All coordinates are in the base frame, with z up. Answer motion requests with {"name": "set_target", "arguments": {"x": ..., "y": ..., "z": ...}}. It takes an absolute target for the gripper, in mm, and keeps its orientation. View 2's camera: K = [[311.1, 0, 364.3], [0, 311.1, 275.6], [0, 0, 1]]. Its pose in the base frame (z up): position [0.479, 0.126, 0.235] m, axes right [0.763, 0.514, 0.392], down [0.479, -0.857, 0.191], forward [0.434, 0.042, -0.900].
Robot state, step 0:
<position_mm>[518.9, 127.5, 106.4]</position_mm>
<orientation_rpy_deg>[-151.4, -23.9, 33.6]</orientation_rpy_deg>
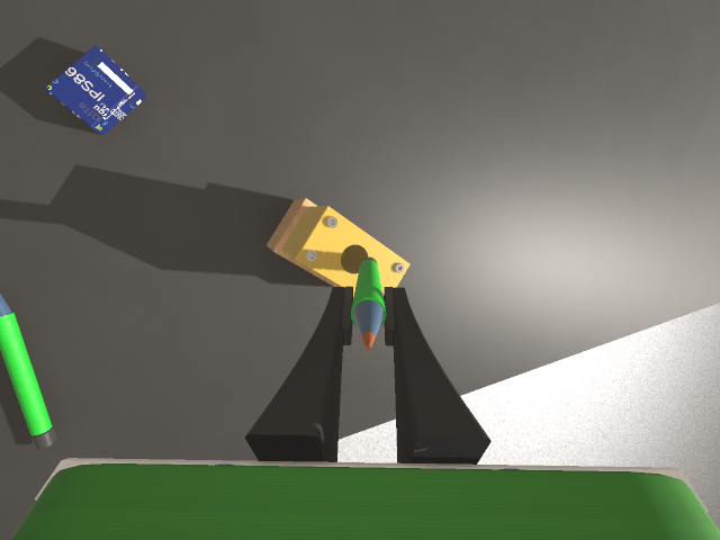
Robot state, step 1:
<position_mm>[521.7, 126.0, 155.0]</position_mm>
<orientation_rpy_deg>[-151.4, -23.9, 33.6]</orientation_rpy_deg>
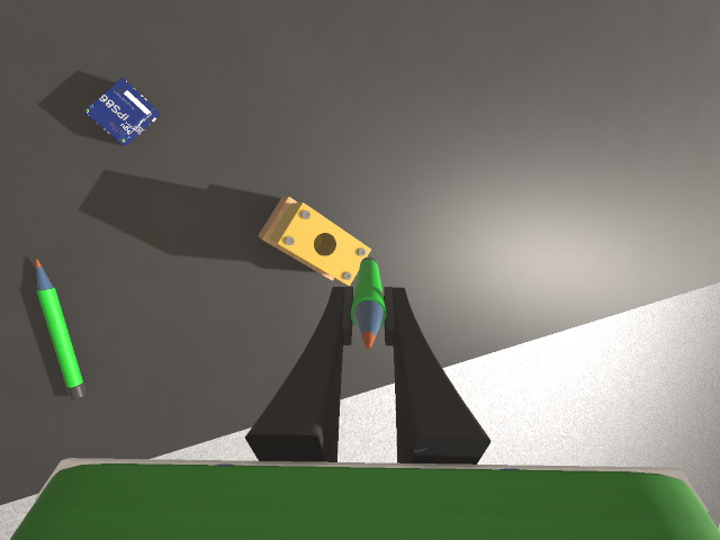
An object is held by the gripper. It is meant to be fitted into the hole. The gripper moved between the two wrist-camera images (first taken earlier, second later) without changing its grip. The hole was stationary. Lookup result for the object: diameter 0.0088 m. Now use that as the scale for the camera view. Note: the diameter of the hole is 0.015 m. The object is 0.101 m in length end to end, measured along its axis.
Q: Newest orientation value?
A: [-151.4, -23.9, 33.6]

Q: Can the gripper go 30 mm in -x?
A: {"name": "set_target", "arguments": {"x": 491.7, "y": 126.0, "z": 155.0}}
